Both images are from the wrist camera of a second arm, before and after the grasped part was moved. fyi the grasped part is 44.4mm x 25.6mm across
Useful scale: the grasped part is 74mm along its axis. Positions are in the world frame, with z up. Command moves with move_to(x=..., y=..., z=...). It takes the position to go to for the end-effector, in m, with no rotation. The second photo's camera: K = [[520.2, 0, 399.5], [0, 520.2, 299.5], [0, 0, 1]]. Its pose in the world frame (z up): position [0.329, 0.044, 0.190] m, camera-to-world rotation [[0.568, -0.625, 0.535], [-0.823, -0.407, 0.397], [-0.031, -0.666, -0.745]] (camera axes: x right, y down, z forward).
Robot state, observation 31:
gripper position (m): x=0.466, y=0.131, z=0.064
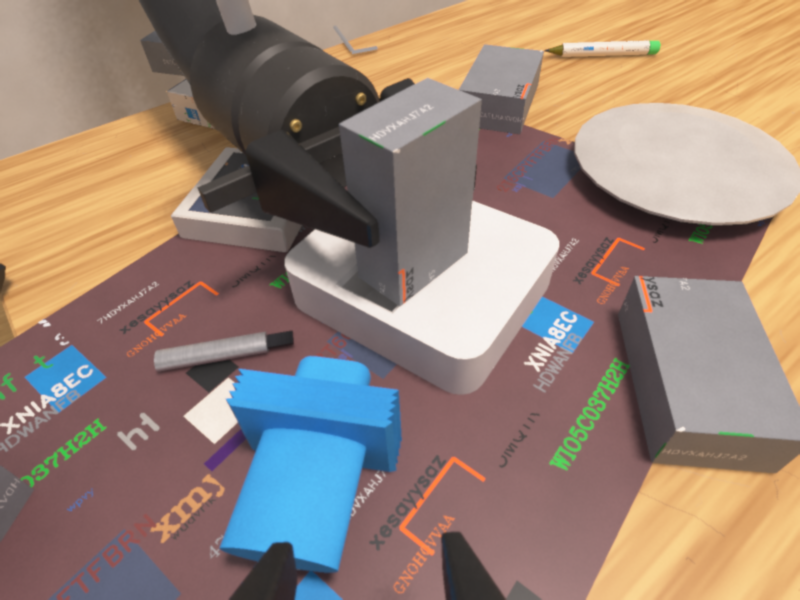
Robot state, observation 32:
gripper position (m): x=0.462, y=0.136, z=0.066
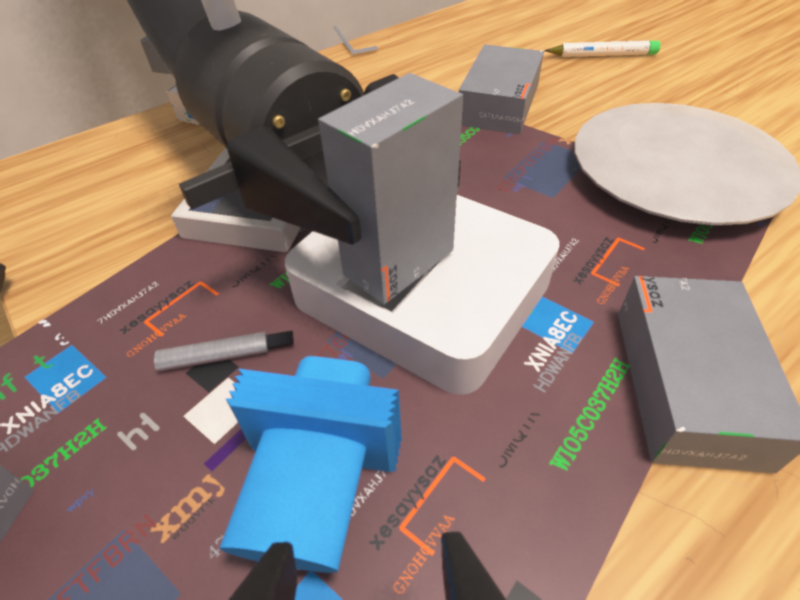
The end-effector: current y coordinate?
0.136 m
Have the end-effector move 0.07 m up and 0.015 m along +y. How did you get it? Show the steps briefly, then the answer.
Now at x=0.462, y=0.136, z=0.066
Move by x=0.000, y=0.015, z=0.070
x: 0.462 + 0.000 = 0.462
y: 0.136 + 0.015 = 0.151
z: 0.066 + 0.070 = 0.136
Final answer: move_to(x=0.462, y=0.151, z=0.136)
